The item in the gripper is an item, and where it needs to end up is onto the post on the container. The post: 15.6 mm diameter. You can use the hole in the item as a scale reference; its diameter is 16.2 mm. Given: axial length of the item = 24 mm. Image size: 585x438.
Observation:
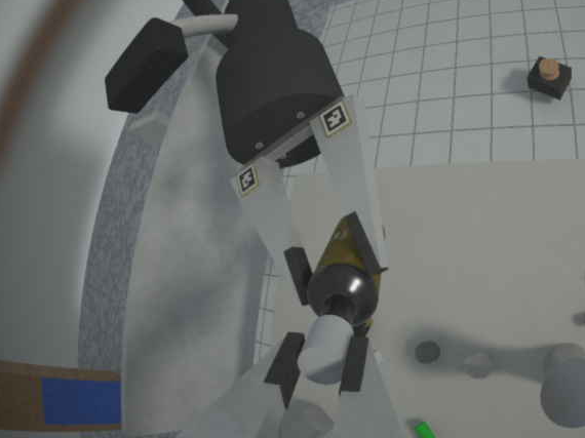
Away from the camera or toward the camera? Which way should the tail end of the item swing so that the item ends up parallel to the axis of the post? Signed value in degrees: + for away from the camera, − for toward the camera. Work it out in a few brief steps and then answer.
Leading end at [332, 332]
20 mm back along its center line: [323, 360]
If it were straight, that would be at [324, 362]
The difference has a component of 2.0 px toward the camera
At about 1.79 px/mm, that's 2.0 / 1.79 = 1.1 mm
Its tail end leans asin(1.1 / 20) = 3° that way, so its leading end points away from the camera
Answer: 3
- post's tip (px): [333, 327]
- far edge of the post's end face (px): [330, 339]
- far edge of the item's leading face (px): [327, 349]
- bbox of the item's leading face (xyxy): [311, 314, 353, 350]
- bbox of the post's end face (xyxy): [316, 312, 351, 340]
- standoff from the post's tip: 4.4 mm
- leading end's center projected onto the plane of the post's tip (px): [333, 327]
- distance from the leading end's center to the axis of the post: 0.0 mm
